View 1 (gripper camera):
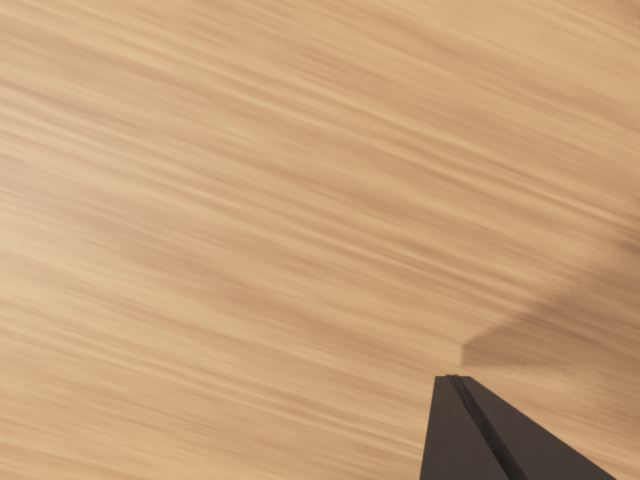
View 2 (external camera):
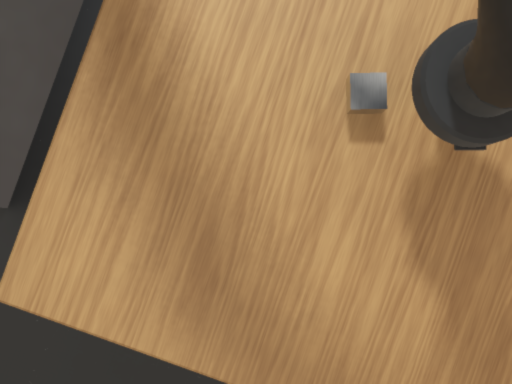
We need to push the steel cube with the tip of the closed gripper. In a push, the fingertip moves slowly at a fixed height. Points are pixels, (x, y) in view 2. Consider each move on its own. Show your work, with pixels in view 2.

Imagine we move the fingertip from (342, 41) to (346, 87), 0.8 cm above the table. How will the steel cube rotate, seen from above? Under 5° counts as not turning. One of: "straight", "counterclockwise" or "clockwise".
Center of mass: (366, 93)
Looking along the push, its line passes 1.4 cm right of the center of mass.
Pushing on the right turns it counterclockwise.
Answer: counterclockwise

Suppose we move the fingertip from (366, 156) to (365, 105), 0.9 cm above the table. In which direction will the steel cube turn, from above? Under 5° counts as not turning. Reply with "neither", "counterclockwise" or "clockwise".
Center of mass: (366, 93)
The line of the push goes through the center of mass.
That leaves almost no lever to turn it.
Answer: neither

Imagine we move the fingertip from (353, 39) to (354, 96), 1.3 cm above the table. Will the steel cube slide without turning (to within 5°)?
Center of mass: (366, 93)
Looking along the push, its line passes 0.9 cm right of the center of mass.
Pushing on the right turns it counterclockwise.
Answer: No

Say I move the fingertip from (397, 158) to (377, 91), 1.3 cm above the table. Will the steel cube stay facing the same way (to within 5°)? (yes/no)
Center of mass: (366, 93)
Looking along the push, its line passes 0.9 cm right of the center of mass.
Pushing on the right turns it counterclockwise.
Answer: no

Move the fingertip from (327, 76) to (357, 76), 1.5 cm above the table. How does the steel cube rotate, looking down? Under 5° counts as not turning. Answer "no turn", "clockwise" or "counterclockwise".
Center of mass: (366, 93)
Looking along the push, its line passes 1.4 cm left of the center of mass.
Pushing on the left turns it clockwise.
Answer: clockwise
